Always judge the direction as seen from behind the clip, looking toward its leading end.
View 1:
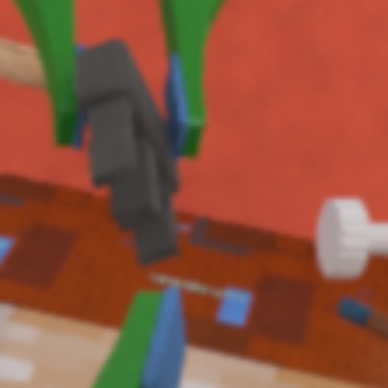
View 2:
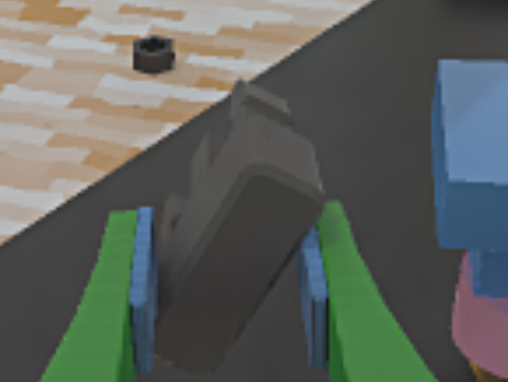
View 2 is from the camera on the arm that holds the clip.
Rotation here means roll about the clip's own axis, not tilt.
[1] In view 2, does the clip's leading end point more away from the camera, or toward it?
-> away
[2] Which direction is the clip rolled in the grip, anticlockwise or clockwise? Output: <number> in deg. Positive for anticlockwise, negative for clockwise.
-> -31.1
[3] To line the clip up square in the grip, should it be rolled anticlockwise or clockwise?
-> anticlockwise
